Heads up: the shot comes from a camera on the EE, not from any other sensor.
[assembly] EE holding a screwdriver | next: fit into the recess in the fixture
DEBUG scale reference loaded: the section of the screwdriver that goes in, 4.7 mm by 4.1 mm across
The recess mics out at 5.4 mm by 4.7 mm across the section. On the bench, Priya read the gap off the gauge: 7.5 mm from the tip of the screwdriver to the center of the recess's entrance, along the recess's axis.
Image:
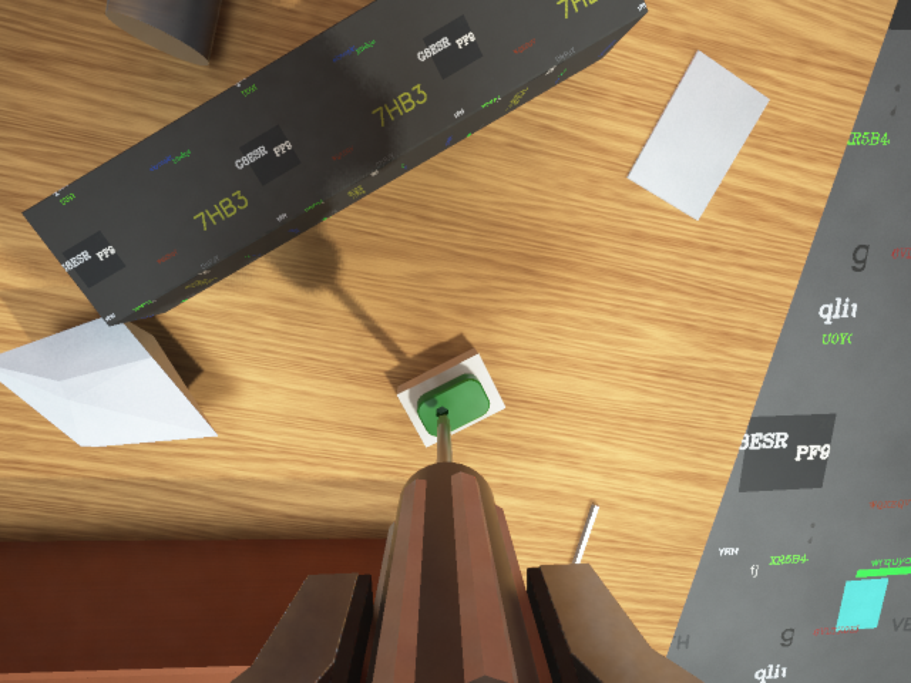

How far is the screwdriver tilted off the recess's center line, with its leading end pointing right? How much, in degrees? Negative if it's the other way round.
3
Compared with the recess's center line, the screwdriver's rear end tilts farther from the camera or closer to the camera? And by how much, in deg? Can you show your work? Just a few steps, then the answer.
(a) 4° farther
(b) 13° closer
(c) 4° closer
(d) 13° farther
If it were straight, the screwdriver would be seen about 22° from end-on
It's seen about 18° from end-on
Its rear end leans 22 - 18 = 4° closer to the camera, so its leading end points farther from the camera
=> c
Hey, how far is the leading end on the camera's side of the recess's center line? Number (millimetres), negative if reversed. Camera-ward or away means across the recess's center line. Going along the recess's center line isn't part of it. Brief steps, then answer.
Leading end at [443, 420], recess at [442, 412]
Gap along the axis ≈ 7.5 mm
Pushed straight in, it lands at [441, 412]
Its miss has a component of 0.1 px farther from the camera
Scale that way ≈ 2.45 px/mm
Offset = 0.1 / 2.45 = 0.0 mm
=> 0.0
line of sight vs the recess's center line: 21°
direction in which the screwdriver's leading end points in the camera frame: [-0.01, -0.15, 0.99]
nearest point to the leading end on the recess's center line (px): [443, 420]
